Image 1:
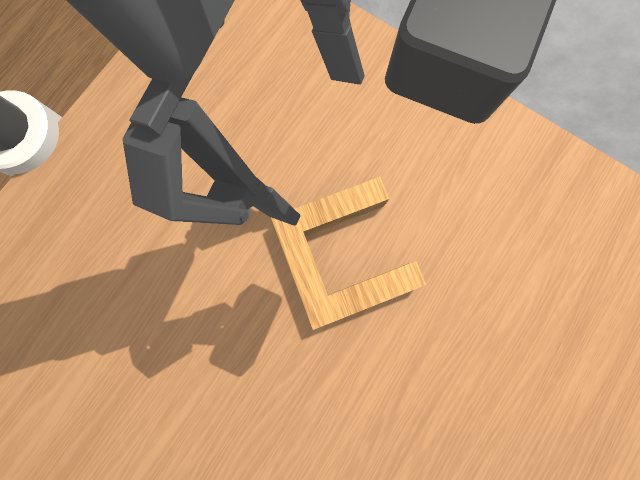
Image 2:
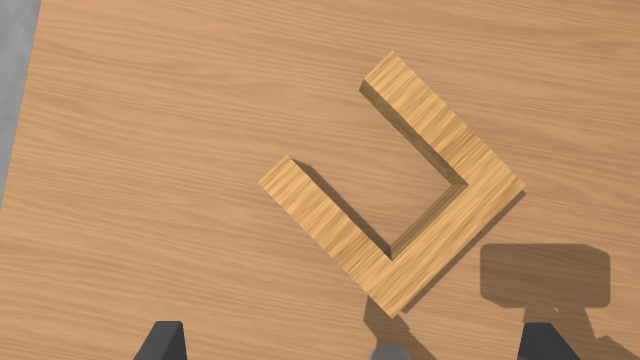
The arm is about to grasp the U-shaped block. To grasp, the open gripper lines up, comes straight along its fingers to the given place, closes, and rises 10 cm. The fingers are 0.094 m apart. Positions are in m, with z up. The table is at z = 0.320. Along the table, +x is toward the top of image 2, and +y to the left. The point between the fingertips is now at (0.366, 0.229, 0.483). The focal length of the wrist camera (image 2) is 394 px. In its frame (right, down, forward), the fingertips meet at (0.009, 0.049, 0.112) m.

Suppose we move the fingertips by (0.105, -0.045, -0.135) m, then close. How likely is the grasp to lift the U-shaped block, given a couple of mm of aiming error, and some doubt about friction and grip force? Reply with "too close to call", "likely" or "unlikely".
too close to call

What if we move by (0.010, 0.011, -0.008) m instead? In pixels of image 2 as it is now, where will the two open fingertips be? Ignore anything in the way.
(160, 309) and (467, 310)

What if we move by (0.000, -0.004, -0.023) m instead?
(221, 324) and (496, 325)

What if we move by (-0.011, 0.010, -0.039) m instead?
(195, 337) and (440, 338)
